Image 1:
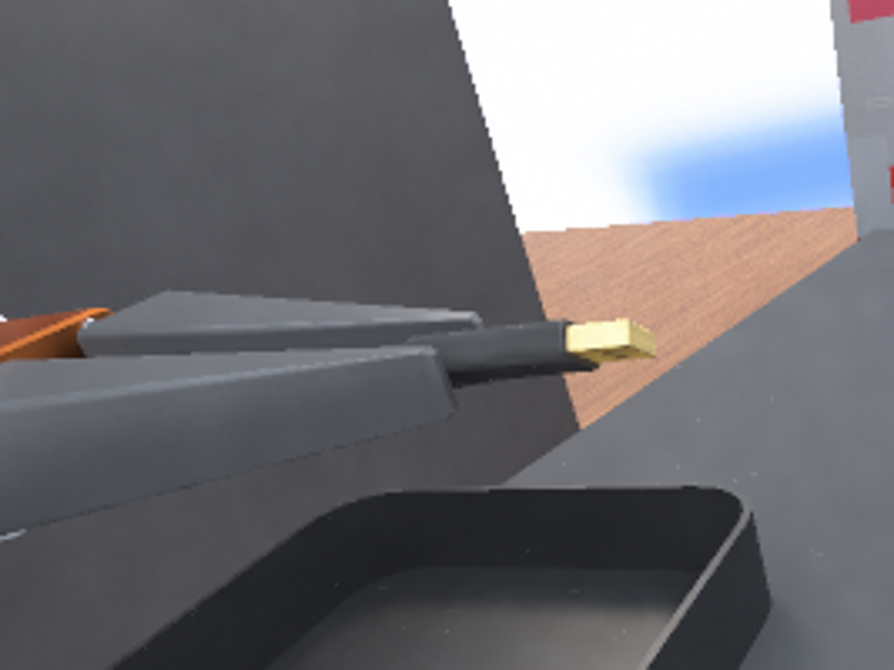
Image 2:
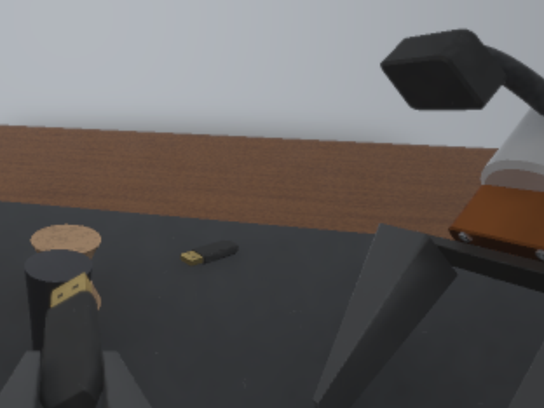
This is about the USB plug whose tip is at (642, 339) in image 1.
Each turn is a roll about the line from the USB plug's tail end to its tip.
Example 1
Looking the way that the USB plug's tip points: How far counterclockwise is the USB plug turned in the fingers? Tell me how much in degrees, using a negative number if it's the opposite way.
30
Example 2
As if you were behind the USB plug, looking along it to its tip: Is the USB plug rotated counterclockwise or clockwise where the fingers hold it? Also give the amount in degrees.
Counterclockwise, 30 degrees
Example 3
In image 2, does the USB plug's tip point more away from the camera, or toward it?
Away
